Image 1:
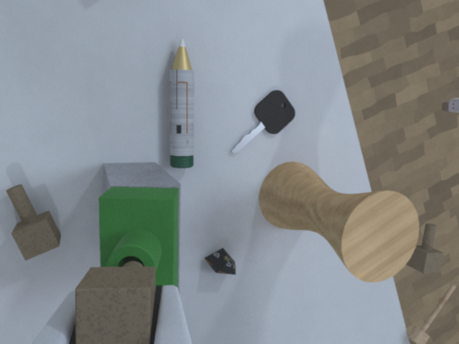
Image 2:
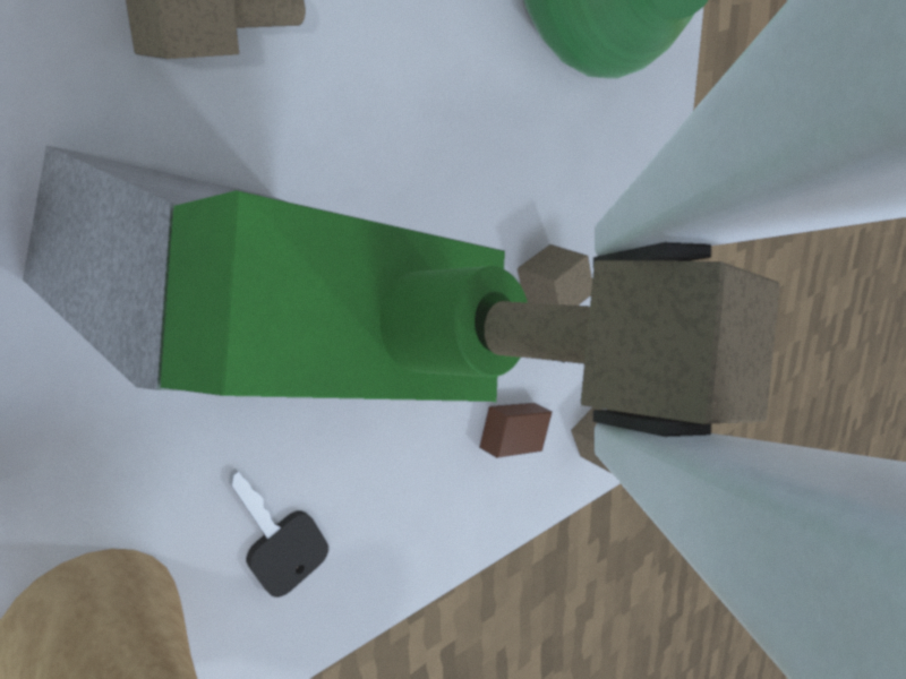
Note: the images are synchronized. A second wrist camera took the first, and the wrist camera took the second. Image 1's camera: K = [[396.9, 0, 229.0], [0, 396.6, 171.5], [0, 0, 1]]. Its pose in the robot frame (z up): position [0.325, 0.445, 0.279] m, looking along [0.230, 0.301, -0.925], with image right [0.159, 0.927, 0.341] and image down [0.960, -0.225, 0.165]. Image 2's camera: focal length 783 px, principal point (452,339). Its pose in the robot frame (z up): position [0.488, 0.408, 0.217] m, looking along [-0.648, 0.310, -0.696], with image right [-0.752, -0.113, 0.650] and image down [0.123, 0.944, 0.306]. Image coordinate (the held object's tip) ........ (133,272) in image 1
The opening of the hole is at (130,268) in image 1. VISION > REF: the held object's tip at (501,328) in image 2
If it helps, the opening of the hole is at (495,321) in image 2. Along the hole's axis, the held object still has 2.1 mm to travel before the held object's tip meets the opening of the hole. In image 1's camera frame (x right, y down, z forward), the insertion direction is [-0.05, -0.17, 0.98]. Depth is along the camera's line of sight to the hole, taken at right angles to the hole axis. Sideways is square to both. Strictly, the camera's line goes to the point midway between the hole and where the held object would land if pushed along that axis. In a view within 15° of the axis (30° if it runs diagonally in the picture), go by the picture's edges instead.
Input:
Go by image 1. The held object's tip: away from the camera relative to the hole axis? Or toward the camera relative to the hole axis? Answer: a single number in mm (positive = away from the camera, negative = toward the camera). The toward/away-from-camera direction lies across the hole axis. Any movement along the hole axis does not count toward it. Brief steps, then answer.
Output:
Image 1: tip at (133,272), hole at (130,268)
Image 2: tip at (501,328), hole at (495,321)
Let g be the gap along the axis, d the offset away from image 1's camera, and s the offset to the right in image 1
s ≈ 1.4 mm
In image 1 it looks 1.0 mm out along the axis: 0.43 g + 0.9 d - 0.01 s = 1.0
In image 2 it looks 1.0 mm out along the axis: 0.74 g - 0.59 d - 0.33 s = 1.0
Solving: g = 2.1 mm, d = 0.1 mm
Final answer: 0.1
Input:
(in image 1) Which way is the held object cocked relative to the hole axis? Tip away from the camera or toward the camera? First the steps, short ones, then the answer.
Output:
If it were straight, the held object would be seen about 26° from end-on
It's seen about 21° from end-on
Its tail end leans 26 - 21 = 5° toward the camera, so its tip points away from the camera
Final answer: away
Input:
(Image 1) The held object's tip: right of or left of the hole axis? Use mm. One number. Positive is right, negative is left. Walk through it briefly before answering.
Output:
Tip at (133,272), hole at (130,268)
Gap along the axis ≈ 2.1 mm
Pushed straight in, it lands at (134,270)
Its miss has a component of 3.5 px right
Scale that way ≈ 2.52 px/mm
Offset = 3.5 / 2.52 = 1.4 mm
Final answer: 1.4
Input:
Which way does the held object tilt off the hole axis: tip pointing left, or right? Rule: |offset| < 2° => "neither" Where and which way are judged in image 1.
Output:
neither
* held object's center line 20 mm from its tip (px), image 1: (125,292)
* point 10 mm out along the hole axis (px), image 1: (125,279)
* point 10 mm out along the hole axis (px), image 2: (539,321)
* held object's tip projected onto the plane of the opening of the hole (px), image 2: (492,328)
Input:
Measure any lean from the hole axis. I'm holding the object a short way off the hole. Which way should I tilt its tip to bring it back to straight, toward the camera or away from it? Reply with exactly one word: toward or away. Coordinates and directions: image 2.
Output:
away
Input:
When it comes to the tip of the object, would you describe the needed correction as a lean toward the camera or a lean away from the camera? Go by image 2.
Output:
Away
